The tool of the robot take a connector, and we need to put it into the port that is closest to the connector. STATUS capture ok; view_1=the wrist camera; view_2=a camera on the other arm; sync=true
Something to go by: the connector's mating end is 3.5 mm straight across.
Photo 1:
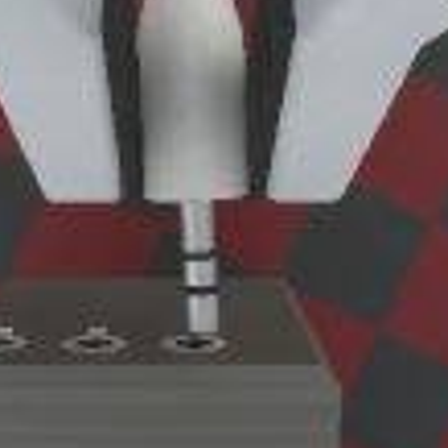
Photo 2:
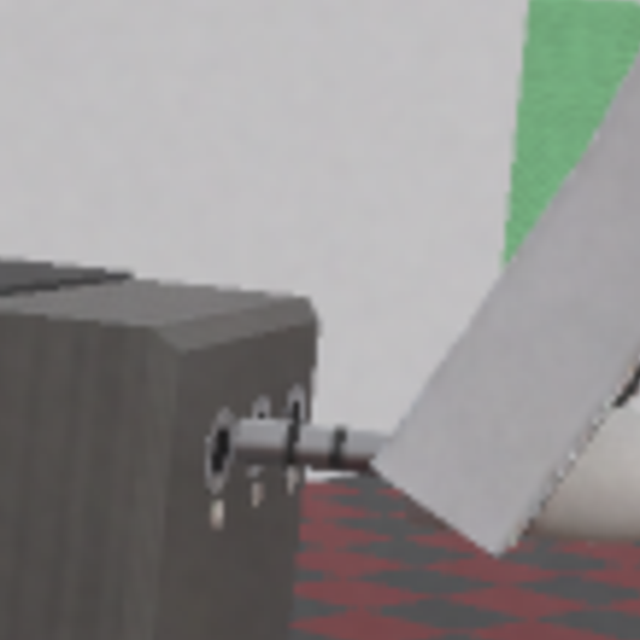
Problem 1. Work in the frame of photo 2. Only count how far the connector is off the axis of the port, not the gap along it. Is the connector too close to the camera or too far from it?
Too close

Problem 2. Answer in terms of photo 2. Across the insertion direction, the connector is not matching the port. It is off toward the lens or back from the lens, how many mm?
Toward the lens, 1.0 mm.

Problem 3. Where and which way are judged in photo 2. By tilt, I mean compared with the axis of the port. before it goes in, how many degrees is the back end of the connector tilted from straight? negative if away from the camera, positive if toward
-2.1°

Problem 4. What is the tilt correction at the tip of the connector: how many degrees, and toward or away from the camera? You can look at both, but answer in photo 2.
2.1° away from the camera
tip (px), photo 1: [202, 333]
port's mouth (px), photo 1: [194, 343]
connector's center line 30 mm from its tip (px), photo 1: [189, 31]
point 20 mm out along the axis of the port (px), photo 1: [193, 146]
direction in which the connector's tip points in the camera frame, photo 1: [0.05, 0.98, 0.21]
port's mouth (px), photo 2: [219, 450]
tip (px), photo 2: [234, 439]
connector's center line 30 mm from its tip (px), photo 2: [628, 476]
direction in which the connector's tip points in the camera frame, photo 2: [-0.99, -0.09, 0.06]
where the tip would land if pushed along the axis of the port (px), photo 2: [218, 437]
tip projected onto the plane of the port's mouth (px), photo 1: [202, 346]

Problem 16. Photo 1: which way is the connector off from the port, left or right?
right

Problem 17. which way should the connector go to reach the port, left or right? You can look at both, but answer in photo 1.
left
